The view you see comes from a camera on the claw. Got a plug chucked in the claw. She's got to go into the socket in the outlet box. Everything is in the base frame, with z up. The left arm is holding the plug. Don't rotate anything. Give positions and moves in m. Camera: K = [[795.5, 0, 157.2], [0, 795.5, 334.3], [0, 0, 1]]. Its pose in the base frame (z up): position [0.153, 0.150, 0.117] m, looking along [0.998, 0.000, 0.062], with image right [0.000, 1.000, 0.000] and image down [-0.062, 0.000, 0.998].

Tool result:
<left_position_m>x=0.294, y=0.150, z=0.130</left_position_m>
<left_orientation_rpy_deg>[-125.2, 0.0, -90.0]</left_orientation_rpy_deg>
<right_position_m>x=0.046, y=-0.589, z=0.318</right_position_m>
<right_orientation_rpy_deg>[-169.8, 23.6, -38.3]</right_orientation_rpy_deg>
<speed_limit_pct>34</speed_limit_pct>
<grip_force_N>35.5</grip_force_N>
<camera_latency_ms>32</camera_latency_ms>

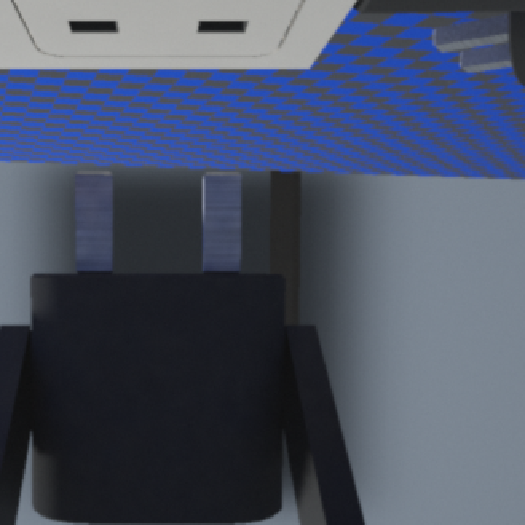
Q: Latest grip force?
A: 35.5 N
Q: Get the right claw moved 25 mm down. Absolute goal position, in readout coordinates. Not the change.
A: x=0.046, y=-0.589, z=0.293
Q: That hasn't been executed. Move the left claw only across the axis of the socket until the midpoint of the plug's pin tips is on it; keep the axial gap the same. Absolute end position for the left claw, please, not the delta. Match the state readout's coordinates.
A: x=0.294, y=0.150, z=0.130
